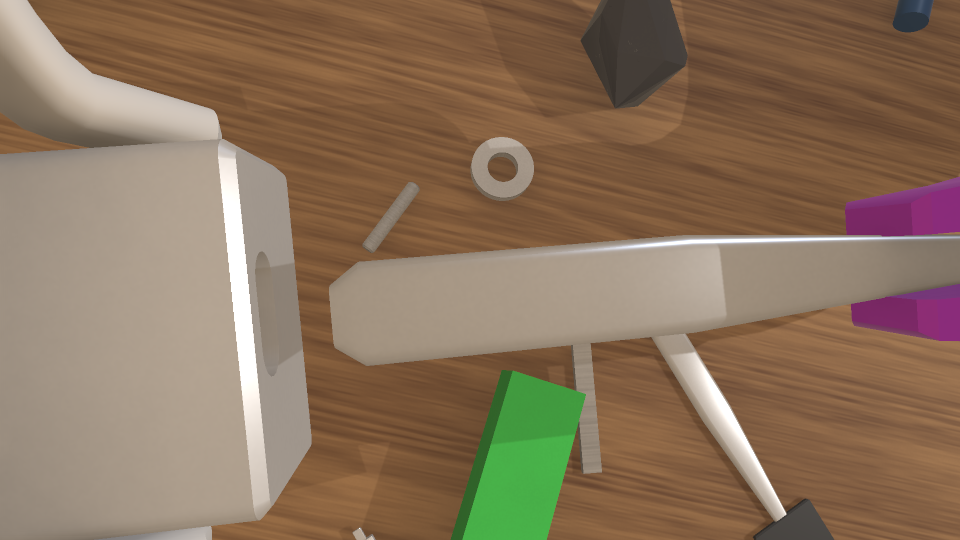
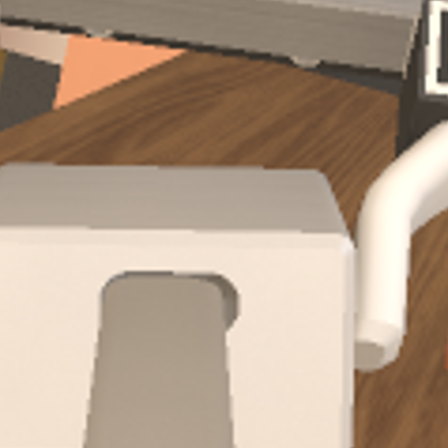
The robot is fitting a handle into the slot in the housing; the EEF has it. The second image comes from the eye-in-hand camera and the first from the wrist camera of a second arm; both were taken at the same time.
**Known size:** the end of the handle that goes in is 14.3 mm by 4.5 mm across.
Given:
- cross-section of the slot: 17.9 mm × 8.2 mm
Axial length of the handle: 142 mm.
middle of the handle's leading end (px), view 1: (332,316)
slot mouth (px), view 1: (267,313)
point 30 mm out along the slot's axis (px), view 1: (476,294)
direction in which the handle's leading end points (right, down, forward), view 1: [-0.99, 0.08, -0.11]
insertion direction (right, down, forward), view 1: [-0.99, 0.09, -0.08]
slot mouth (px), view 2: (169,304)
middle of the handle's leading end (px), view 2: (163,287)
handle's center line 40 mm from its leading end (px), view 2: (159,427)
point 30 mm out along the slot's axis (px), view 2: (169,390)
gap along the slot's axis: 10.0 mm
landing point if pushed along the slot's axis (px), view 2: (163,263)
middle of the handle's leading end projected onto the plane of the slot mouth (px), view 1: (257,323)

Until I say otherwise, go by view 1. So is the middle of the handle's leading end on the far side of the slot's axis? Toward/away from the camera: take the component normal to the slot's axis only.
no

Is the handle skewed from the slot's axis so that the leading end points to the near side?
yes

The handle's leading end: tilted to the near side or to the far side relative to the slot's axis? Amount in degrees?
near side, 2°
